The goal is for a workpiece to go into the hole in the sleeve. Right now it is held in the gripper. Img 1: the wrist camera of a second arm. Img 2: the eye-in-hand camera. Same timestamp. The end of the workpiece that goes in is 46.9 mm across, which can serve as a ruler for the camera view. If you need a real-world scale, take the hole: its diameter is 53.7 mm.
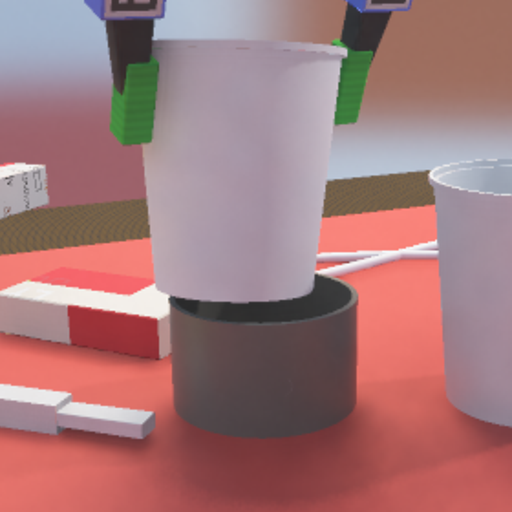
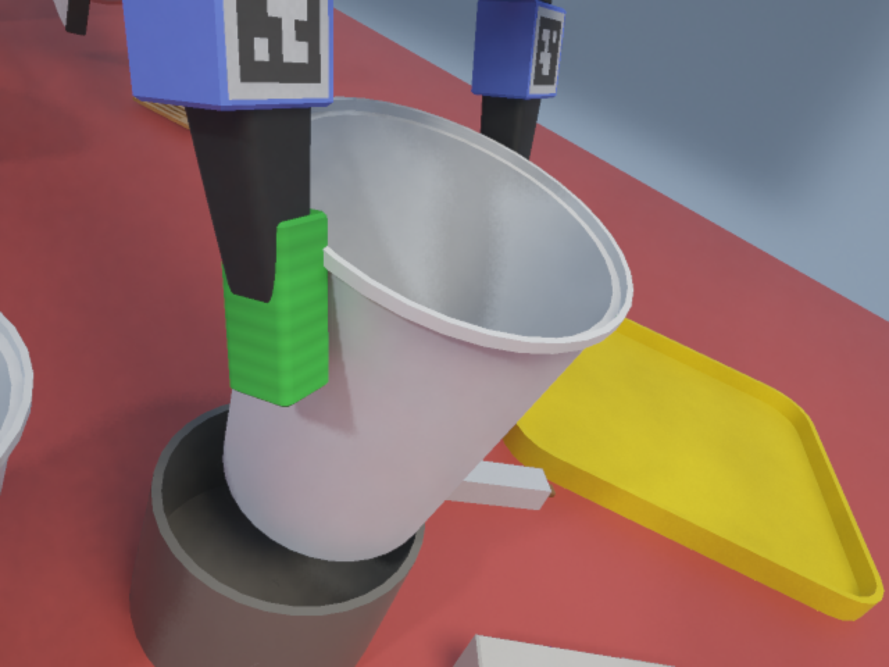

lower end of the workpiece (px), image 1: [234, 287]
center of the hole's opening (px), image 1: [263, 294]
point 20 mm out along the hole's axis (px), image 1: [262, 229]
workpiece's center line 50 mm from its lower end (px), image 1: [237, 116]
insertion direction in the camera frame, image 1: [0.01, 0.95, 0.30]
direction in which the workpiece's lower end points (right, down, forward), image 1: [-0.02, 0.98, 0.18]
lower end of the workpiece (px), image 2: [333, 462]
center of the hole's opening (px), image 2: [298, 490]
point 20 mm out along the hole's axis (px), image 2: [323, 422]
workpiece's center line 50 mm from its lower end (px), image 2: [415, 293]
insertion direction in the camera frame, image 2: [-0.36, 0.79, 0.50]
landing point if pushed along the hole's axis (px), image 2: [329, 472]
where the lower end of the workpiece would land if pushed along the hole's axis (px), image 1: [234, 298]

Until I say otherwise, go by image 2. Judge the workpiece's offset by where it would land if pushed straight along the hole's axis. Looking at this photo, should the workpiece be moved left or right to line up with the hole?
It should be moved left.

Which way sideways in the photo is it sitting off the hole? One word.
right

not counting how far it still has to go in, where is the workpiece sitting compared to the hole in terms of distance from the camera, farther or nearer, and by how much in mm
farther, 7.9 mm

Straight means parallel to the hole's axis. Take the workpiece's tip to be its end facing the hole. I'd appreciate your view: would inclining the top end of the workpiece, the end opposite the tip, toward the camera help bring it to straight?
No

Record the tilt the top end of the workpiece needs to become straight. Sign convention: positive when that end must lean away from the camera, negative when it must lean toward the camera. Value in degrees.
7°

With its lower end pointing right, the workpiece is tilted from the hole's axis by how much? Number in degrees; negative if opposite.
-2

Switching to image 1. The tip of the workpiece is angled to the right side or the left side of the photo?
It is angled to the left side.

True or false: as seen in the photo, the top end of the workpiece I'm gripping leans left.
False
